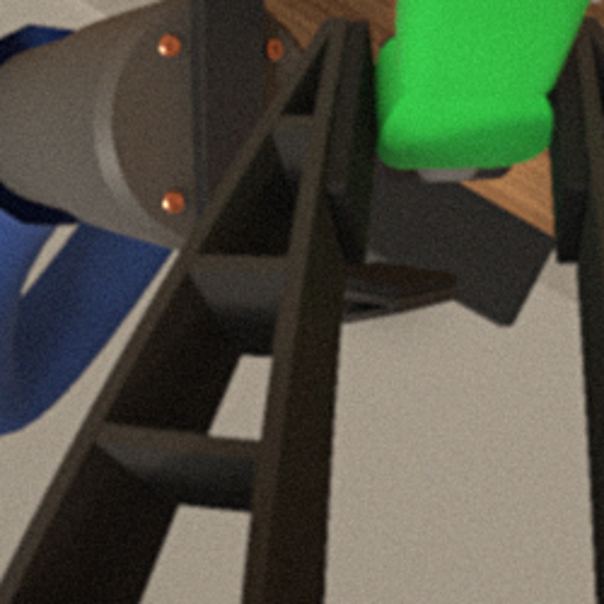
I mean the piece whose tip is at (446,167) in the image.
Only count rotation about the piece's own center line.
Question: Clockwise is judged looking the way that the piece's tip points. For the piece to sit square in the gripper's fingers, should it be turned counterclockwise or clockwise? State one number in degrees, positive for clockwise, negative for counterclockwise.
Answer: 5
